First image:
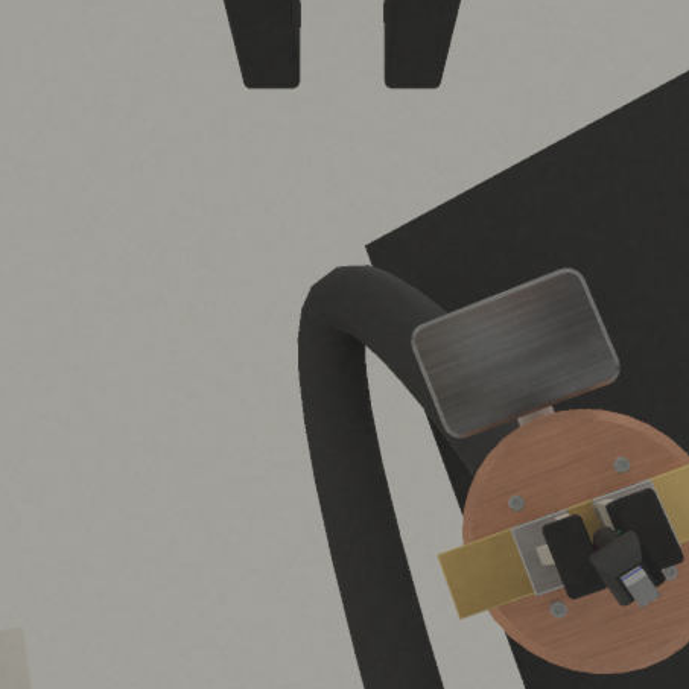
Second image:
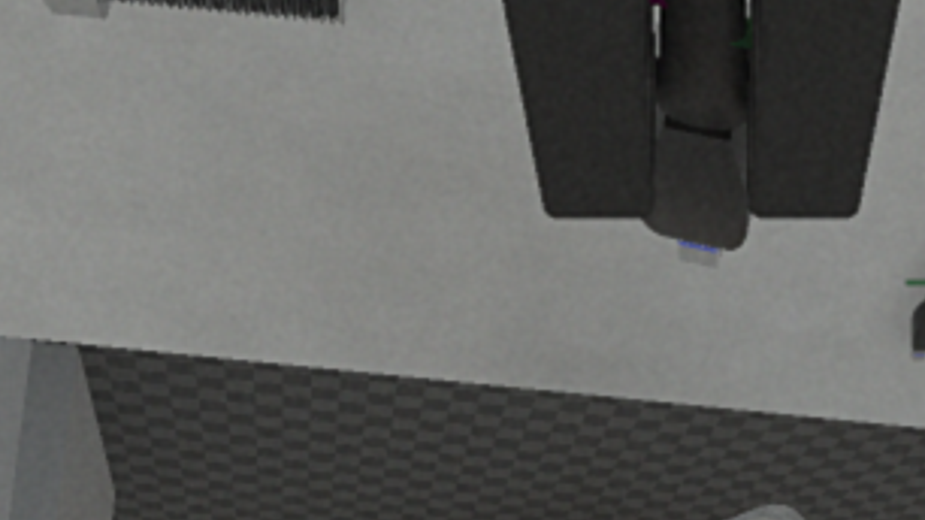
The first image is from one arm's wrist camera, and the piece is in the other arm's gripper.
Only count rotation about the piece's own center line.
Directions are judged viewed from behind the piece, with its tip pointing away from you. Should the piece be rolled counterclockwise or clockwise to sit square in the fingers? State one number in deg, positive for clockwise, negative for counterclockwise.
-12
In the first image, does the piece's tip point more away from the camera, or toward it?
Toward
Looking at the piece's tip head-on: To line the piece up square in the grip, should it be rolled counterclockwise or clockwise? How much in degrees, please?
Clockwise, 12°
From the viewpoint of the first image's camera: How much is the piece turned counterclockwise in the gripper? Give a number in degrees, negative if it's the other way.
+12
